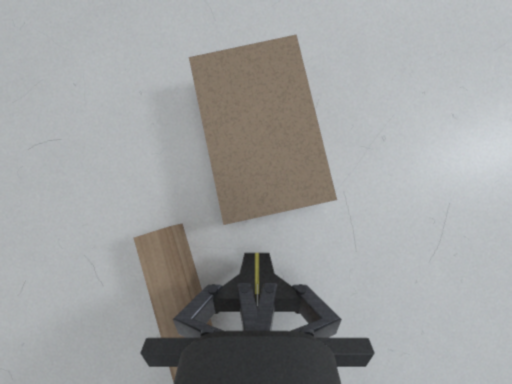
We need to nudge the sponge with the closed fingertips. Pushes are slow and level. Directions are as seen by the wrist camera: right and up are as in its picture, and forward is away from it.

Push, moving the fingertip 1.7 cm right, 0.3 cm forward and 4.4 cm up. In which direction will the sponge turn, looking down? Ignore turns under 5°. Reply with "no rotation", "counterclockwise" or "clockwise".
counterclockwise

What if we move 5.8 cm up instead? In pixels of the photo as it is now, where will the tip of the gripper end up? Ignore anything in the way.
(257, 161)

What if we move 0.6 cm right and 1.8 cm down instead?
(267, 290)

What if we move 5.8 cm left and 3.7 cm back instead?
(119, 286)
